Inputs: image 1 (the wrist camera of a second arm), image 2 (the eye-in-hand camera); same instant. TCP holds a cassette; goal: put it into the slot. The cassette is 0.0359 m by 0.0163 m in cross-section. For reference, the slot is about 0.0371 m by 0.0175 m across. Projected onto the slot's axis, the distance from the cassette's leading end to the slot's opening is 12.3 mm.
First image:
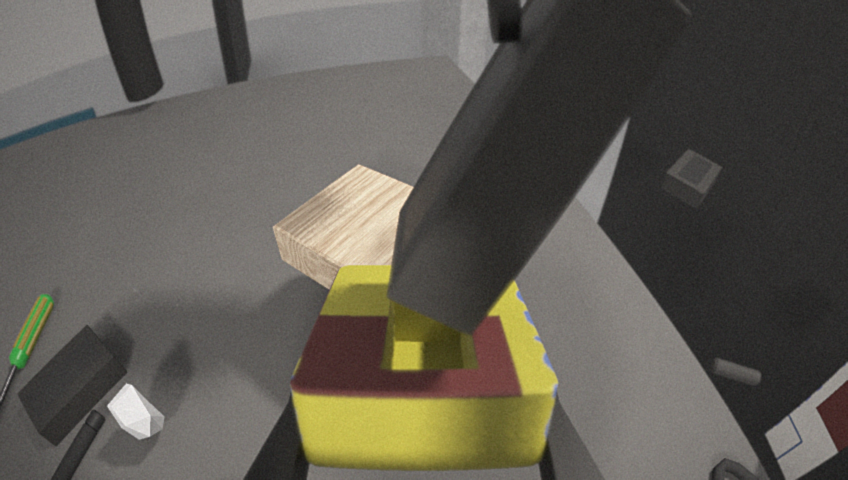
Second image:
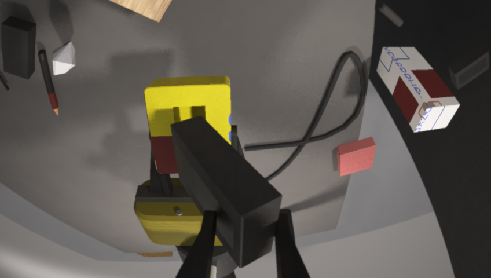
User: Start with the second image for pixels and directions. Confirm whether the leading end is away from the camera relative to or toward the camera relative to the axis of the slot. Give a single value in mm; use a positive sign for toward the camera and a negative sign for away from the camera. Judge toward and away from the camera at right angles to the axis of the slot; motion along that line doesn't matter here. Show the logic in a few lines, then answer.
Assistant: The second image: leading end at [188, 148], slot at [191, 137]
The first image: leading end at [428, 266], slot at [428, 318]
Let g be the gap along the axis, d the offset away from the second image's camera, and s the offset to the right in the second image
s ≈ 0.1 mm
In the second image it looks 6.3 mm out along the axis: 0.47 g + 0.88 d = 6.3
In the first image it looks 10.5 mm out along the axis: 0.87 g - 0.47 d - 0.14 s = 10.5
Solving: g = 12.4 mm, d = 0.5 mm
=> -0.5
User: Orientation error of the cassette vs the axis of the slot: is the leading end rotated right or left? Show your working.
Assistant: Leading end at [188, 148]
50 mm back along its center line: [240, 214]
If it were straight, that would be at [174, 217]
The difference has a component of 65.8 px right
At about 2.63 px/mm, that's 65.8 / 2.63 = 25.0 mm
Its tail end leans asin(25.0 / 50) = 30° that way, so its leading end points left
=> Left
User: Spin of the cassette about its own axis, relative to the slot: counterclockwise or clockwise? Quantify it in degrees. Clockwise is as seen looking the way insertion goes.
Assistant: Counterclockwise, 1 degree
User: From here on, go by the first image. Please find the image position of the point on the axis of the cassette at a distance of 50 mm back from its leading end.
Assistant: [569, 45]
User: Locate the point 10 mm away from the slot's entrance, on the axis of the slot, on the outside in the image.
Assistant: [429, 275]
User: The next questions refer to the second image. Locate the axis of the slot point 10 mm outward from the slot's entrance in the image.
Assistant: [189, 145]
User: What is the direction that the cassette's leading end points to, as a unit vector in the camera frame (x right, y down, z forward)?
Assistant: [-0.55, -0.49, 0.68]
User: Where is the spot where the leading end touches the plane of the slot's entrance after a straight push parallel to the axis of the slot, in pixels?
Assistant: [191, 137]
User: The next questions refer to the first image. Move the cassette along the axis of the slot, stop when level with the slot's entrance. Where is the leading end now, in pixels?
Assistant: [428, 319]
